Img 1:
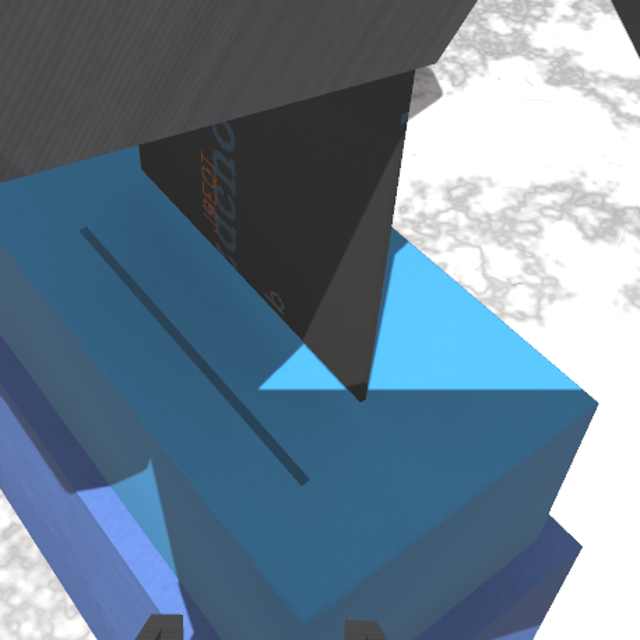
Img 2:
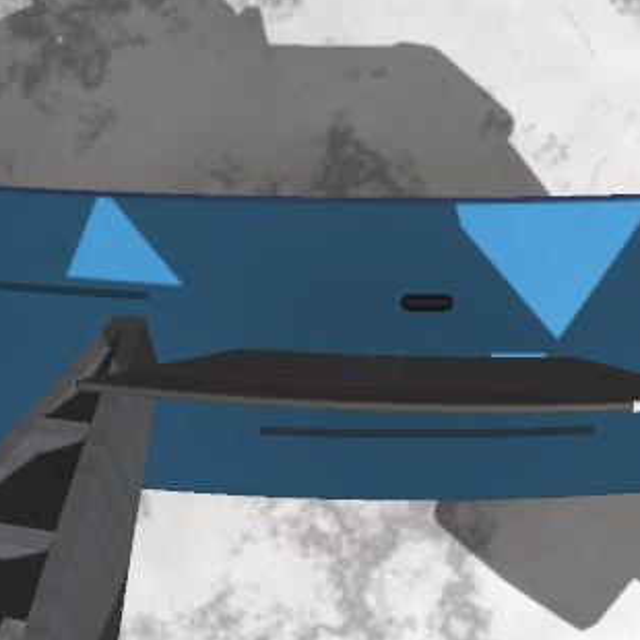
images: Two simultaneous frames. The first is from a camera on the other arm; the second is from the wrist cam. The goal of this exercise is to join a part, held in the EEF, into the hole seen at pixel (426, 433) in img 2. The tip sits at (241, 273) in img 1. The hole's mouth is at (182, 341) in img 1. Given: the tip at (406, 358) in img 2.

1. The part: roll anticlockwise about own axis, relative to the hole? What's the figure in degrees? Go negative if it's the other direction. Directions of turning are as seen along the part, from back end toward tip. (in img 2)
-1
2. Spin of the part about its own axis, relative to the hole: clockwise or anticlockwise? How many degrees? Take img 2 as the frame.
1 degree clockwise
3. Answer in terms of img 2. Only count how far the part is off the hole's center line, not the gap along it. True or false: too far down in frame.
False
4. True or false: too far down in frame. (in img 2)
False
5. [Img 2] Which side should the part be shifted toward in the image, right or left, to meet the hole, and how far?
Right, 3 mm
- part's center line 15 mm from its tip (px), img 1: (241, 198)
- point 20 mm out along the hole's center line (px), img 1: (173, 243)
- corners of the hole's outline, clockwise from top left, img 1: (81, 233), (89, 229), (305, 474), (296, 480)
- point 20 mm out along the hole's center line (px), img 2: (428, 449)
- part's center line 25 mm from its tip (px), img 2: (406, 366)
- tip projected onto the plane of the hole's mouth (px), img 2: (406, 357)
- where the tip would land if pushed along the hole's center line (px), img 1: (241, 285)
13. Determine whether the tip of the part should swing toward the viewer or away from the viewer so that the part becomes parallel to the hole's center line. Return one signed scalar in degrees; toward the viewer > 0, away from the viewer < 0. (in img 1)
0
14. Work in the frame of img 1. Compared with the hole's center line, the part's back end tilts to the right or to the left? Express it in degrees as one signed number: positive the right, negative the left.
0
